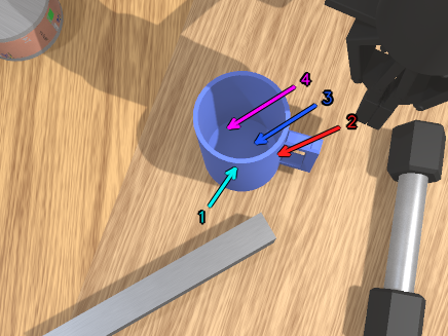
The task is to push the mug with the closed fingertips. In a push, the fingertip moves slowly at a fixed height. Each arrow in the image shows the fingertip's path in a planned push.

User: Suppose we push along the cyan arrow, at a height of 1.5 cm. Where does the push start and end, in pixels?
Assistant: From [209, 205] to [235, 168]

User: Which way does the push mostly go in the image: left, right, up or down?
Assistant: up

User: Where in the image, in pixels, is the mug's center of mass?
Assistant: [249, 141]

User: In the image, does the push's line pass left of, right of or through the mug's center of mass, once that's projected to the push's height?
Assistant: Through it

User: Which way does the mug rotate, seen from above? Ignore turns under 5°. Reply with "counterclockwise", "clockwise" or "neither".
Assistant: neither
